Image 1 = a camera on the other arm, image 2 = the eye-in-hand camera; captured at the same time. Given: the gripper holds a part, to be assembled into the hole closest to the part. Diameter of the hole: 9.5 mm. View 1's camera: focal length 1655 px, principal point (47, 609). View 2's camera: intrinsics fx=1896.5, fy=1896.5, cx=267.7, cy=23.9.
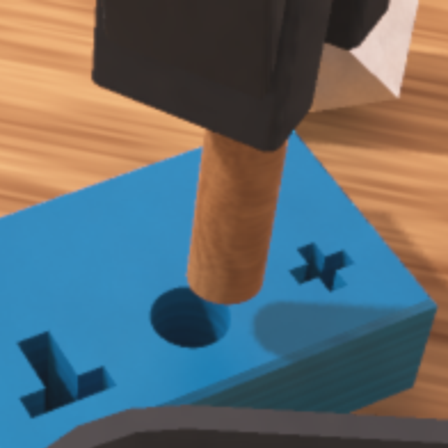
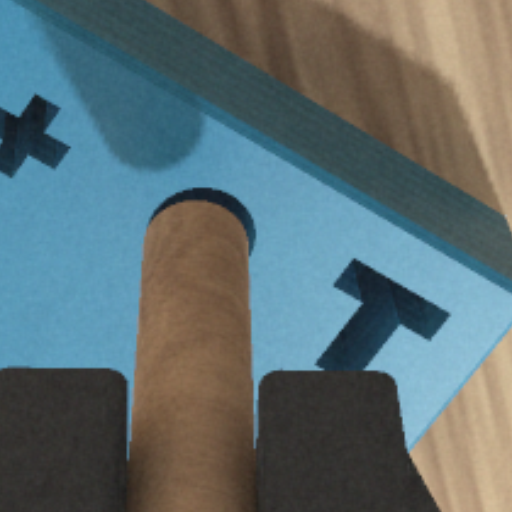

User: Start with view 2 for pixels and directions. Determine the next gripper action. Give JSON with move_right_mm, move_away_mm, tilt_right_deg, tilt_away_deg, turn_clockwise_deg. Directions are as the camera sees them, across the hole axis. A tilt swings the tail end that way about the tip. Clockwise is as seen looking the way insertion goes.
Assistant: {"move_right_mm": 0.5, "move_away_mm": 3.3, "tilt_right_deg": 3, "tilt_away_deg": 0, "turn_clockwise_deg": 0}
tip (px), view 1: (224, 277)
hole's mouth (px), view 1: (190, 316)
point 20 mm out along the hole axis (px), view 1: (205, 189)
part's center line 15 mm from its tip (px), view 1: (240, 172)
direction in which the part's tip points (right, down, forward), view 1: [-0.02, 0.57, 0.82]
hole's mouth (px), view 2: (200, 236)
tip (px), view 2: (195, 247)
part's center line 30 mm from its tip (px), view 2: (192, 468)
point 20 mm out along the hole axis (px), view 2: (212, 362)
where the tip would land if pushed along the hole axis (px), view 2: (191, 203)
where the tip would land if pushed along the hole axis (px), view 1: (218, 323)
